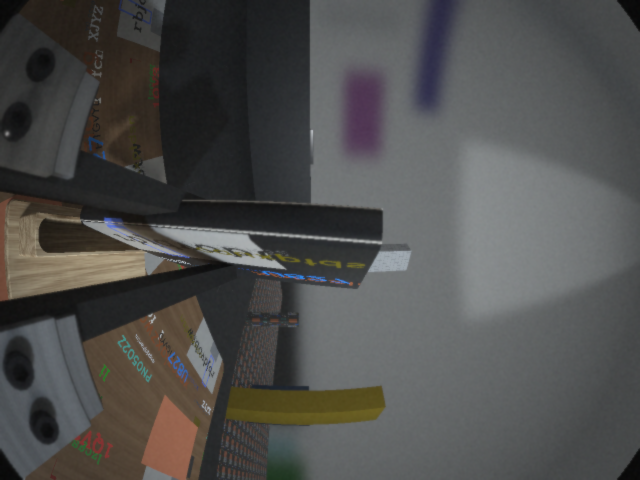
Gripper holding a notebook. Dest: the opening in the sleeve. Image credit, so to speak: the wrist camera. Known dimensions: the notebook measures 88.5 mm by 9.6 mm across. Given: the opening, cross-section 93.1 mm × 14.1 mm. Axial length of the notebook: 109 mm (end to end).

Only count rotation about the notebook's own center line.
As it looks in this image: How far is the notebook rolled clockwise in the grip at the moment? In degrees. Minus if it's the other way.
17
